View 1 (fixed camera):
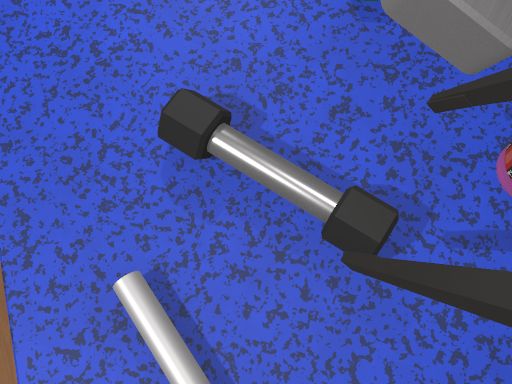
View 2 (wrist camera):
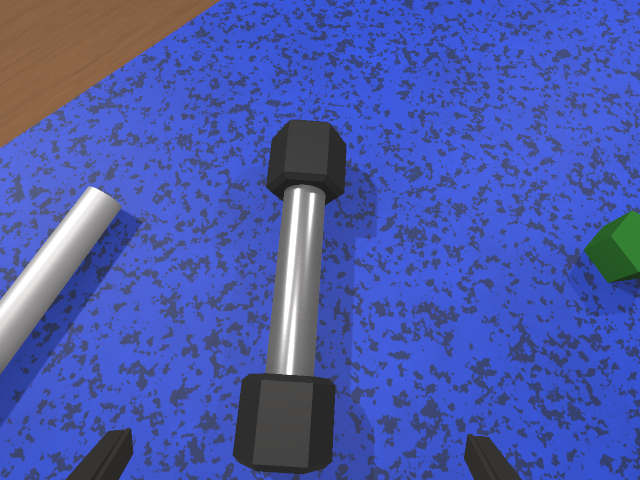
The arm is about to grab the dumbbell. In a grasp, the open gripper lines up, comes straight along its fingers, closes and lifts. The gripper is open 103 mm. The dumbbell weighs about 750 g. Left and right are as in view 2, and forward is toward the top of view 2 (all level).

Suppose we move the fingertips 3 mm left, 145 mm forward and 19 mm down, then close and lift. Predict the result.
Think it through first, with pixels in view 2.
Open fingertips: [192, 97] and [406, 106]
Their height above the table: 72 mm
Way in: clear.
Between the pads: nothing. They close 66 mm to the side of it.
Answer: The fingers miss it, and close on air.
